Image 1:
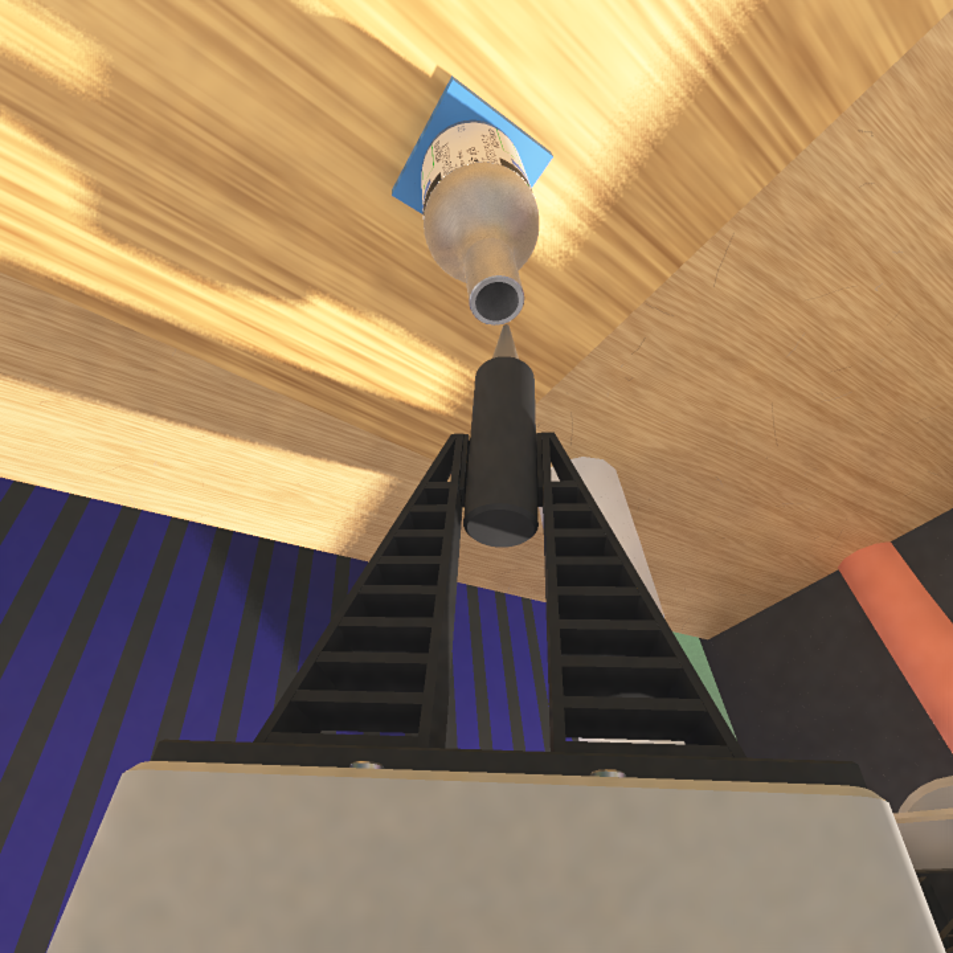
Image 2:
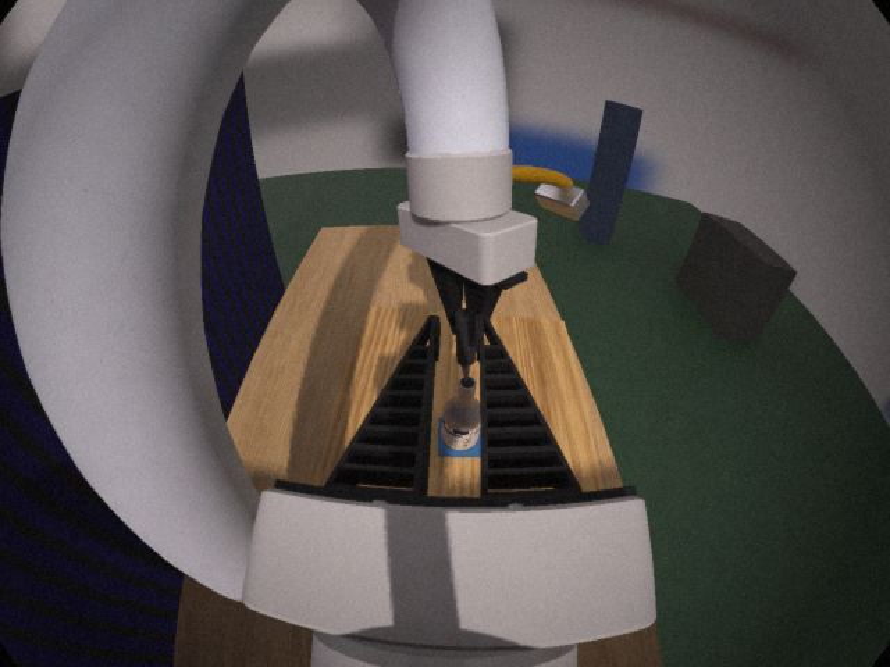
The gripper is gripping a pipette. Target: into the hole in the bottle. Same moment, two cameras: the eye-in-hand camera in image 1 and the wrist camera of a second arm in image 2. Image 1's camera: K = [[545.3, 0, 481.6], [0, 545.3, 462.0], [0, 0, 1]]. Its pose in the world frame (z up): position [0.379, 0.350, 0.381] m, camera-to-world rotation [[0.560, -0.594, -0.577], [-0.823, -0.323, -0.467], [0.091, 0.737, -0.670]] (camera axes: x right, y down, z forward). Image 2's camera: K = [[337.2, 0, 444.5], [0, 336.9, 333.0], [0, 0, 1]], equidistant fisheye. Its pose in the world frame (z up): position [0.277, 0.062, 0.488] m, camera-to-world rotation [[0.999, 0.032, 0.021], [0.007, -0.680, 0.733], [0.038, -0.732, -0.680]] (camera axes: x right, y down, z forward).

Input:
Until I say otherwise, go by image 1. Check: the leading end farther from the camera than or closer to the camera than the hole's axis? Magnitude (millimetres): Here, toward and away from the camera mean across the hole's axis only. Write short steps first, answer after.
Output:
Image 1: leading end at x=506, y=327, hole at x=497, y=301
Image 2: leading end at x=466, y=379, hole at x=467, y=382
Let g be the gap along the axis, d the offset away from image 1's camera, and s the offset to the right in image 1
s ≈ 1.2 mm
In image 1 it looks 8.4 mm out along the axis: 0.53 g + 0.85 d - 0.01 s = 8.4
In image 2 it looks 2.5 mm out along the axis: 0.63 g - 0.63 d - 0.45 s = 2.5
Solving: g = 9.1 mm, d = 4.2 mm
Answer: farther, 4.2 mm
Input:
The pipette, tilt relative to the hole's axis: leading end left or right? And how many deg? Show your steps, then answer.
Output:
Leading end at x=506, y=327
50 mm back along its center line: x=503, y=437
If it were straight, that would be at x=528, y=434
The difference has a component of 25.9 px left
At about 3.76 px/mm, that's 25.9 / 3.76 = 6.9 mm
Its tail end leans asin(6.9 / 50) = 8° that way, so its leading end points right
Answer: right, 8°
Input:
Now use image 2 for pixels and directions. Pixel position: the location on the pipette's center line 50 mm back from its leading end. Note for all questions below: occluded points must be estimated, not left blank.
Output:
x=465, y=340
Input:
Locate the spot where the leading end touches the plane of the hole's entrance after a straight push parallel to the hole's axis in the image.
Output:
x=465, y=385
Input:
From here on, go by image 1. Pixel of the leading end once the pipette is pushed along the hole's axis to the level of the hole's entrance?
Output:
x=502, y=311
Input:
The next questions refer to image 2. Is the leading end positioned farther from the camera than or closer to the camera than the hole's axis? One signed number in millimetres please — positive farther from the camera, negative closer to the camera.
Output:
-4.2
